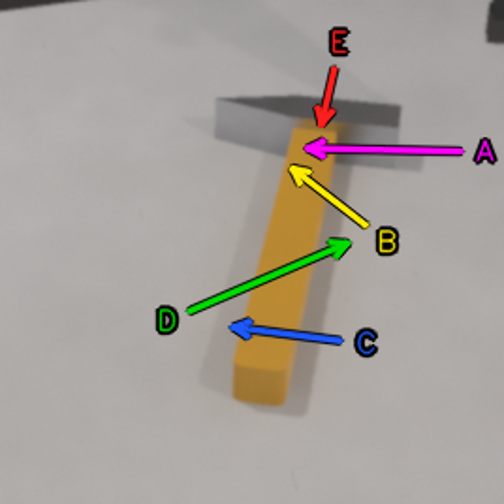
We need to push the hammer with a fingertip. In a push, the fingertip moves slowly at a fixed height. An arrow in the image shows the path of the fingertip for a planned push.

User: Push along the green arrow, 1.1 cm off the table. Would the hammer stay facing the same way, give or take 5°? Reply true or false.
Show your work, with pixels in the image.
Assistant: The push goes from [189, 310] to [347, 243].
In the image, it goes mostly right.
The center of mass is at [320, 142].
The push's line passes below the center of mass.
Pushing right, below the center of mass, turns it counterclockwise.
Answer: false
